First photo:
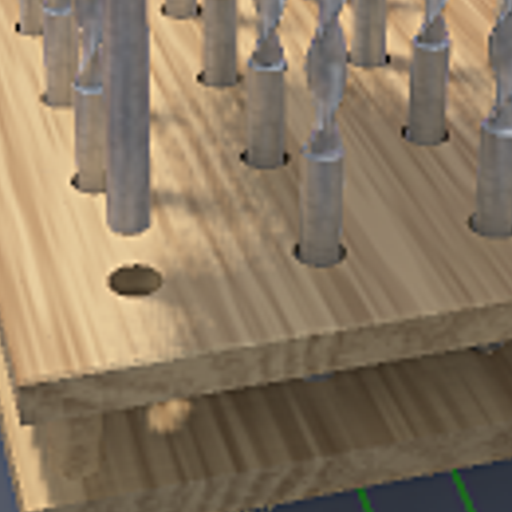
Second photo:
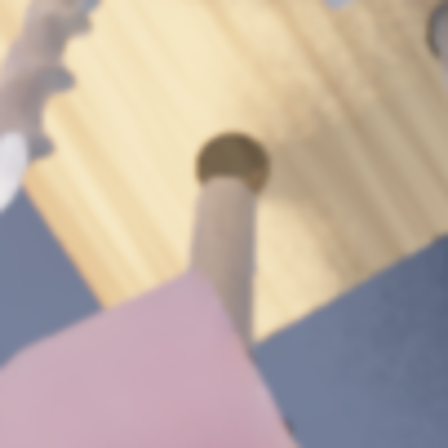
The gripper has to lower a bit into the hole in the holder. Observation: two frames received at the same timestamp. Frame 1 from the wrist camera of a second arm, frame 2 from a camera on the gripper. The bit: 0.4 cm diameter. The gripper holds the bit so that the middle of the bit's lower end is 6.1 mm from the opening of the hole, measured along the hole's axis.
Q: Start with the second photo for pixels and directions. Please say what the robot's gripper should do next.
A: It's lined up and straight, so slide it straight in.
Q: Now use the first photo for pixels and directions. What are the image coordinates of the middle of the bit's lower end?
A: (129, 226)
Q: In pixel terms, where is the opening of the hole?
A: (135, 280)
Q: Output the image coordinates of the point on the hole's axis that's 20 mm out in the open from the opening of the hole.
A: (130, 89)
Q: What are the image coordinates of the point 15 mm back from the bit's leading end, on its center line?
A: (126, 78)
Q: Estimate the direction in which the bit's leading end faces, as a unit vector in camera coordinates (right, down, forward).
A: [-0.01, 0.90, 0.44]
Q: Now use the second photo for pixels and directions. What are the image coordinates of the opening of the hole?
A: (232, 167)
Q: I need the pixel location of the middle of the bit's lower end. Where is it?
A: (225, 204)
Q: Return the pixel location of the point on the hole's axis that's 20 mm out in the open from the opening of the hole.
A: (226, 290)
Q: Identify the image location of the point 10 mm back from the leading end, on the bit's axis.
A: (221, 266)
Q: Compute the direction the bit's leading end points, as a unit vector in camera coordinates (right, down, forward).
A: [0.00, -0.18, 0.98]
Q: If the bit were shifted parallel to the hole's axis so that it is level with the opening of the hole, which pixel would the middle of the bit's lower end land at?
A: (227, 171)
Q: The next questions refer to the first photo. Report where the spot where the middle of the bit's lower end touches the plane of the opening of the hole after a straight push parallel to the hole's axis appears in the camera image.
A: (130, 281)
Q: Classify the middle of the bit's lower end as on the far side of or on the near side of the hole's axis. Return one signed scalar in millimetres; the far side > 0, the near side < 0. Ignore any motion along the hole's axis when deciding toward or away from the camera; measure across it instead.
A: -0.1
